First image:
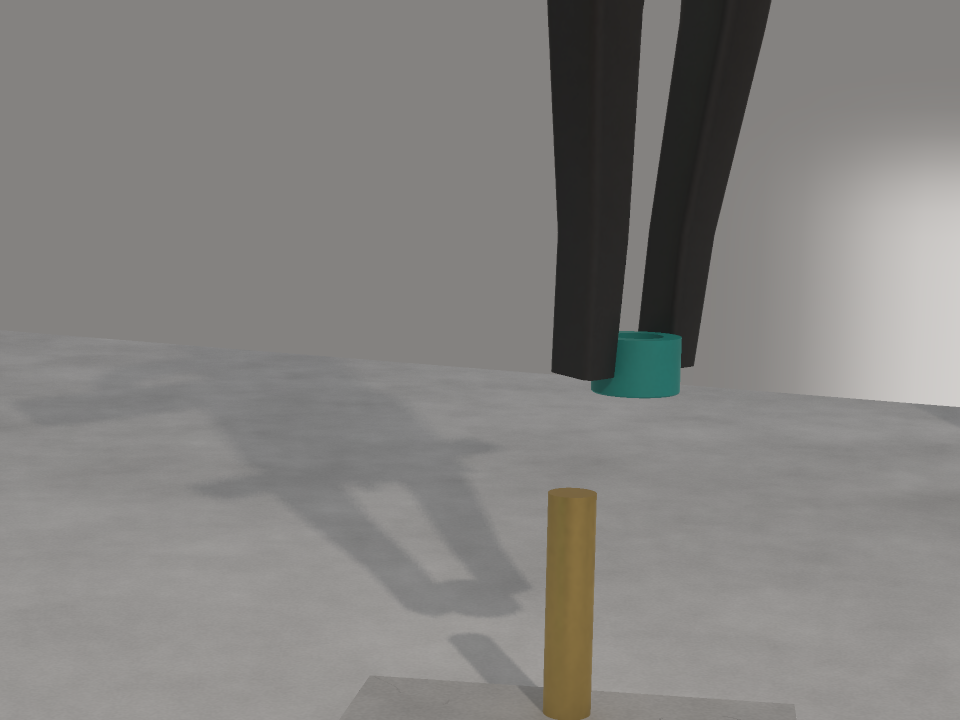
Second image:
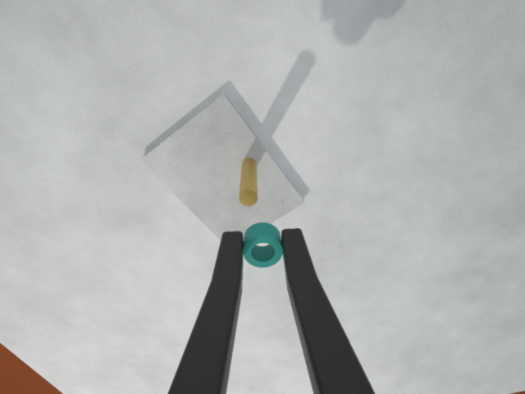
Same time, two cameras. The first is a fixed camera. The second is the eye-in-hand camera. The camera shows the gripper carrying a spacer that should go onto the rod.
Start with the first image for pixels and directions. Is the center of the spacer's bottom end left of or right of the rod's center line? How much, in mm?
Right, 11.1 mm
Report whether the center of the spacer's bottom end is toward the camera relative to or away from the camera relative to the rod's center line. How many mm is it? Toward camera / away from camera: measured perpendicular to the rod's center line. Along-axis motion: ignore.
Toward, 1.1 mm
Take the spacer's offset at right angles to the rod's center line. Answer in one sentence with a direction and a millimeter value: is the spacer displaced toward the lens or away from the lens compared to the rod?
It is displaced 1.1 mm toward the lens.
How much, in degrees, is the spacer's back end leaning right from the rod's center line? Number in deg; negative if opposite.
0.0
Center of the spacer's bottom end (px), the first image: [635, 391]
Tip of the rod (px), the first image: [572, 492]
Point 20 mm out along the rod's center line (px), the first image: [575, 387]
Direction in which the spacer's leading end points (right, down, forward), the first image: [-0.02, 0.99, 0.13]
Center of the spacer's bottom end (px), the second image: [262, 237]
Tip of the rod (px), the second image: [248, 198]
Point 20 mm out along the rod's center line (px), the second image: [247, 220]
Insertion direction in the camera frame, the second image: [-0.03, -0.48, 0.88]
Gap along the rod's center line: 19.7 mm
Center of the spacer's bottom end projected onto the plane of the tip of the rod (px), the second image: [261, 214]
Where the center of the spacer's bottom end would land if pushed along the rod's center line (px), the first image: [631, 496]
